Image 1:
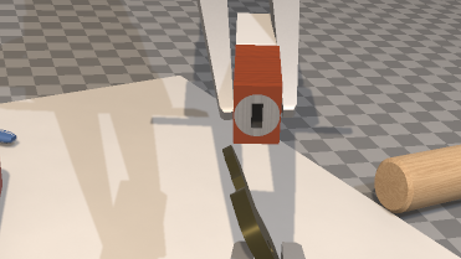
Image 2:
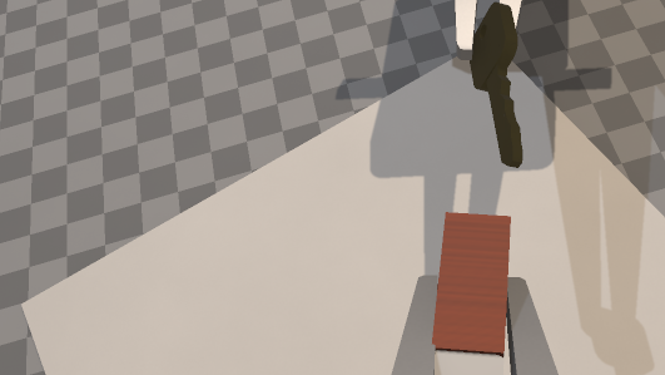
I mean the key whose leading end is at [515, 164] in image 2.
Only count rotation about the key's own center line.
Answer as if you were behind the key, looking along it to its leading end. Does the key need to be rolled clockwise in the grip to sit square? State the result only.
yes
